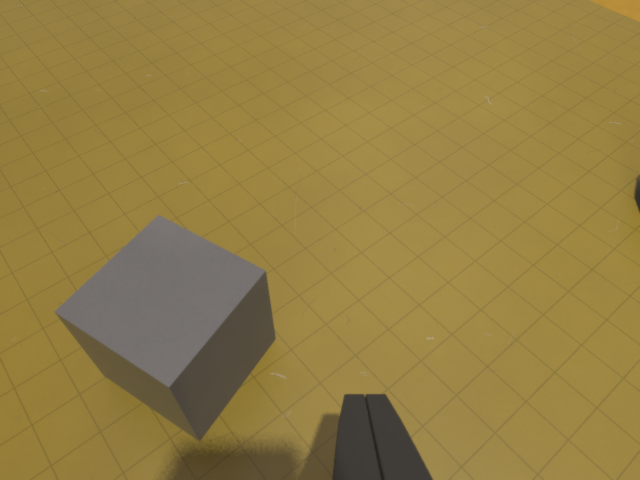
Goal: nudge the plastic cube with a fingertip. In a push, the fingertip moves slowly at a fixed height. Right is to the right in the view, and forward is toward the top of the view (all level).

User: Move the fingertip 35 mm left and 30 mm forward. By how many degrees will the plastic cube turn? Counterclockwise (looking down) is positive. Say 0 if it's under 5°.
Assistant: 16

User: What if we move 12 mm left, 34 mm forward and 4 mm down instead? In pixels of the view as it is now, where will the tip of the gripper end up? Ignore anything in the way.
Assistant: (311, 307)

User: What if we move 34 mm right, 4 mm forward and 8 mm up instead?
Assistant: (520, 396)

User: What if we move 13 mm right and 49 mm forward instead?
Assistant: (400, 253)

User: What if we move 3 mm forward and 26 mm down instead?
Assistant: (358, 450)

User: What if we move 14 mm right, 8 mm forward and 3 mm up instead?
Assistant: (423, 384)

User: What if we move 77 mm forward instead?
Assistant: (351, 183)
